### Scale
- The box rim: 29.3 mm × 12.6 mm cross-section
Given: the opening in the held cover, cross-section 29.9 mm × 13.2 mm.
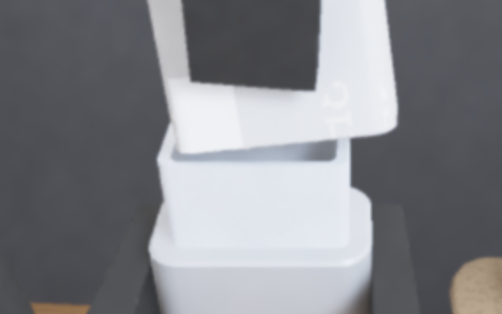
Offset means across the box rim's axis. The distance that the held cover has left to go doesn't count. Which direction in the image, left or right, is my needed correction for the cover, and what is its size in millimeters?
Left, 5 mm
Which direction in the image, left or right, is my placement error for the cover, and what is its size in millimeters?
Right, 5 mm
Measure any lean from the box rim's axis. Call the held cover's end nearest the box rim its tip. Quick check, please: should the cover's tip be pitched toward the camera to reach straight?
No
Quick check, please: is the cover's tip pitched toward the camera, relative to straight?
Yes
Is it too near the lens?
Yes
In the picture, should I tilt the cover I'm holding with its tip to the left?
Yes
